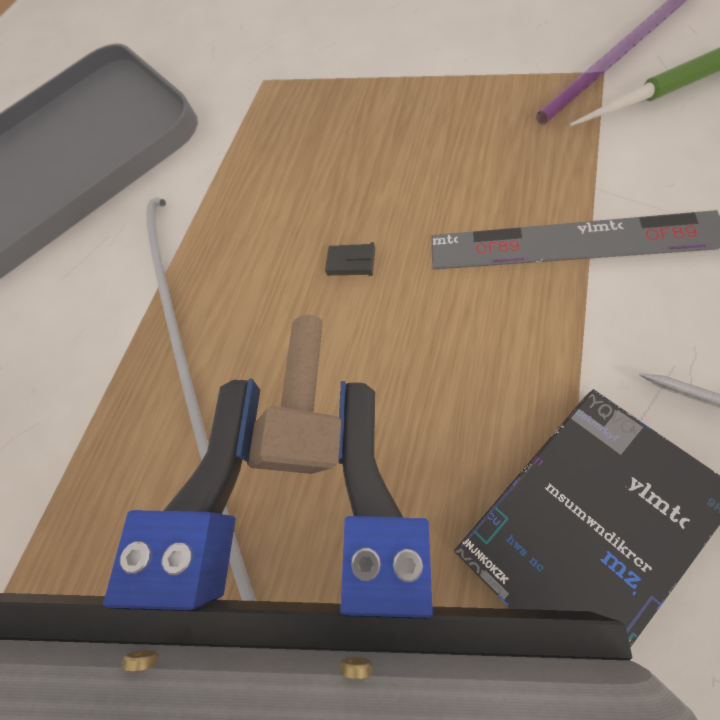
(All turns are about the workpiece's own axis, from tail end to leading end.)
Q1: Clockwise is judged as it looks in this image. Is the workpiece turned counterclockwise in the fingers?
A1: no
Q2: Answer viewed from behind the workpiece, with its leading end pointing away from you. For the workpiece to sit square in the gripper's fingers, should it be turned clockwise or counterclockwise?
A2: counterclockwise
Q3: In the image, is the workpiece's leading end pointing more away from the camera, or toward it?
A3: away
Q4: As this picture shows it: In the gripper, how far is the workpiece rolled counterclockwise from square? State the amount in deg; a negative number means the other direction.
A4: -25.3
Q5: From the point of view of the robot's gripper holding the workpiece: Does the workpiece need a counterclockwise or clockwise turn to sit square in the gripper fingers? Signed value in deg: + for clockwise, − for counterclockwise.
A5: -25.3
